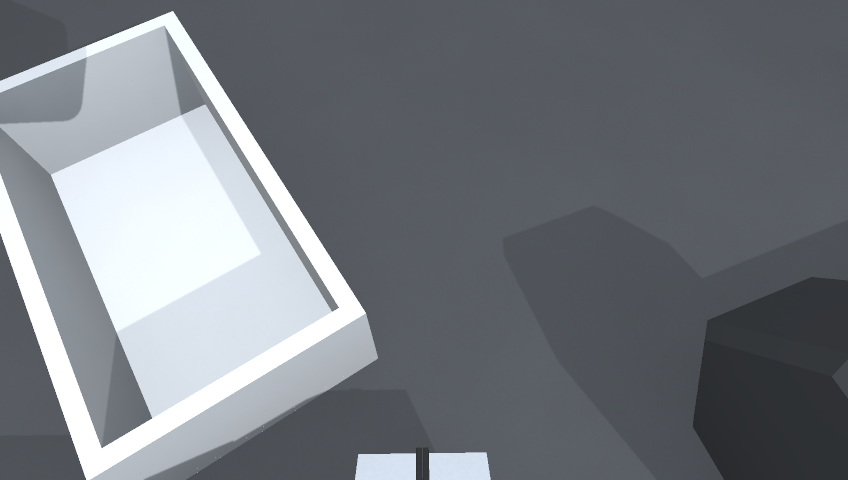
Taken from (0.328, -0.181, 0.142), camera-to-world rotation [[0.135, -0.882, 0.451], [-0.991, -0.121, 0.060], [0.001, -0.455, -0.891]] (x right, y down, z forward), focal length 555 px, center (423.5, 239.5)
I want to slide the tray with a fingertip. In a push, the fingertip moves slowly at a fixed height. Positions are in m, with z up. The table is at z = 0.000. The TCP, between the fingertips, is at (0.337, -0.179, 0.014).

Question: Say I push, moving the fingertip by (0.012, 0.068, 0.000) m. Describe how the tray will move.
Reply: It slides, and turns clockwise by about 30° (seen from above).
